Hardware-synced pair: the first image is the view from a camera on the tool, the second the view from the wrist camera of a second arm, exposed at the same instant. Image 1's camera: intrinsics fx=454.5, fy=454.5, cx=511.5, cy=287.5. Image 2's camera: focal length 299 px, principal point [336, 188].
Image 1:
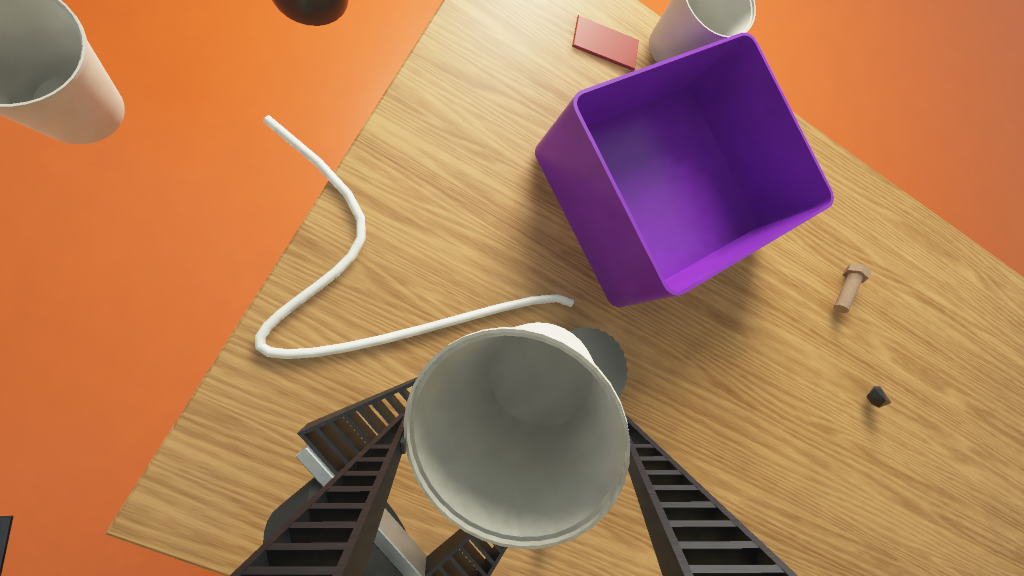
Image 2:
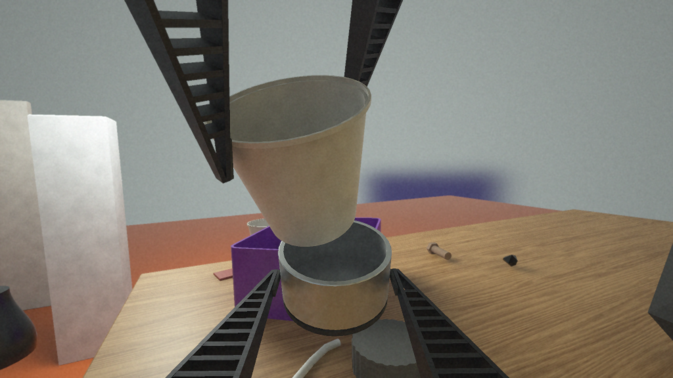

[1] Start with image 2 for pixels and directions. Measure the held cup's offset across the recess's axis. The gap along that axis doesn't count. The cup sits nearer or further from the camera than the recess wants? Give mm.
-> Further, 15.3 mm.

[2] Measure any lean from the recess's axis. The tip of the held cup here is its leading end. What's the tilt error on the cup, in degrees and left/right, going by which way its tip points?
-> 7.2° right

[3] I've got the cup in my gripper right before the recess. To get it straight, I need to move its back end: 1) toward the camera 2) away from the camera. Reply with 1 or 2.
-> 2

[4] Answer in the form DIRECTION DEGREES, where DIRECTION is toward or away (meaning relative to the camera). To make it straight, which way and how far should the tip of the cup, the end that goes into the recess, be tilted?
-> toward 13.0

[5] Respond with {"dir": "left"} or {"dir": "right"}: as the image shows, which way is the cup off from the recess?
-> {"dir": "left"}

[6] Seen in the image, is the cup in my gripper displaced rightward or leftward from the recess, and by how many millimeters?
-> Leftward, 10.8 mm
